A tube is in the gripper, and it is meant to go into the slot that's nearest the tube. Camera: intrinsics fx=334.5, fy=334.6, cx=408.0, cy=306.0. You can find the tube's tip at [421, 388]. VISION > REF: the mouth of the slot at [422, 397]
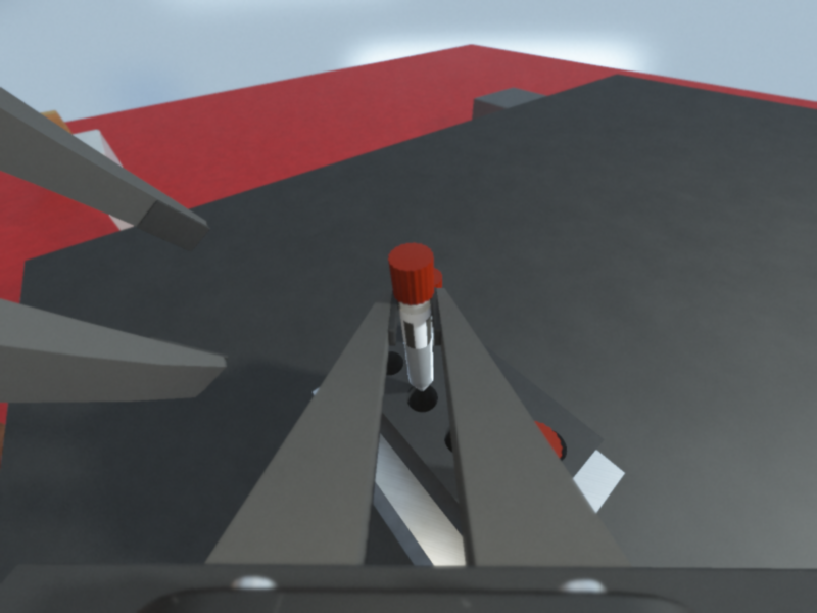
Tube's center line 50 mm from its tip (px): [415, 318]
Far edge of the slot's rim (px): [422, 383]
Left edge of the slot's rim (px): [406, 397]
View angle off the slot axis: 29°
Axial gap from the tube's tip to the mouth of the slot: 1 mm
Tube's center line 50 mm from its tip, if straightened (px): [421, 317]
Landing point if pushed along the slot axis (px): [421, 389]
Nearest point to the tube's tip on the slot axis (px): [422, 396]
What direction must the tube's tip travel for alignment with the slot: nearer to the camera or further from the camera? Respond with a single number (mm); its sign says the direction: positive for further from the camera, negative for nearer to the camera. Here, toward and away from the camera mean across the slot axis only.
-4
